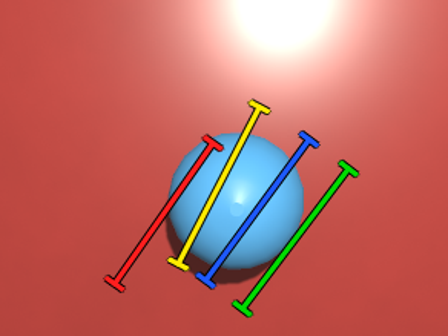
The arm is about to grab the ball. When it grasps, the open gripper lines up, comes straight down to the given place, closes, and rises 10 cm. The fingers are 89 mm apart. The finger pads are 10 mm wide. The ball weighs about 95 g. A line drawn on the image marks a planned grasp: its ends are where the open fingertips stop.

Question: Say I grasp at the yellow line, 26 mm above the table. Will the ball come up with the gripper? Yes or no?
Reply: Yes
